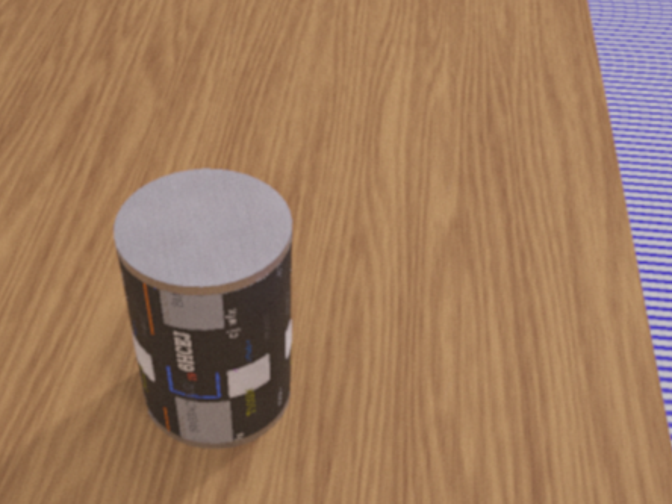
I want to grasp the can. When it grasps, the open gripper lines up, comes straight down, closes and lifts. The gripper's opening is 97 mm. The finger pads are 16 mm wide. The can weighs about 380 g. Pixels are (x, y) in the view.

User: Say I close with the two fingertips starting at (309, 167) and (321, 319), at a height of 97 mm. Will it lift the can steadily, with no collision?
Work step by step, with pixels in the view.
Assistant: Way in: clear.
Between the pads: nothing. They close 2 mm to the side of it.
Answer: No.
